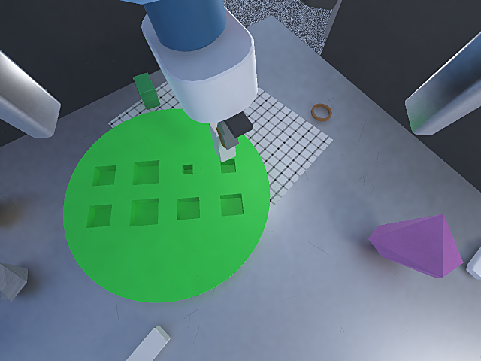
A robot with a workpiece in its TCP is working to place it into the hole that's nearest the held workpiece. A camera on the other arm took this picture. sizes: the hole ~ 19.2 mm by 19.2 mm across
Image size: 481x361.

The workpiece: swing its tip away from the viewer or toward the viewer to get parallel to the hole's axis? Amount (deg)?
Unclear from this view: somewhere between 7° toward and 21° away. A closer look or another angle would help.

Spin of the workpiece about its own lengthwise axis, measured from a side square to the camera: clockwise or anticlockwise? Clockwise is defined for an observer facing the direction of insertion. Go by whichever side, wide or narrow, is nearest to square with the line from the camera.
anticlockwise

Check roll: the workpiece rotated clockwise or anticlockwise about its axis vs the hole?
anticlockwise

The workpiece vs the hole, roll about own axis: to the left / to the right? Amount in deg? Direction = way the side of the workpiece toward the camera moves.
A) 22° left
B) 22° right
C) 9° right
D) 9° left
B
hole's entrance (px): [228, 166]
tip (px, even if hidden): [225, 153]
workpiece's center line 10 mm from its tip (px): [224, 148]
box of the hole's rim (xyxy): [220, 159, 236, 173]
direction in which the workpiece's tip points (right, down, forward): [0.06, 0.47, 0.88]
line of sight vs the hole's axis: 26°

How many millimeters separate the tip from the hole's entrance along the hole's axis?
Can't tell exactly from this far: probably 6 to 40 mm. A closer look would settle it.
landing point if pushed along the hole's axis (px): [225, 166]
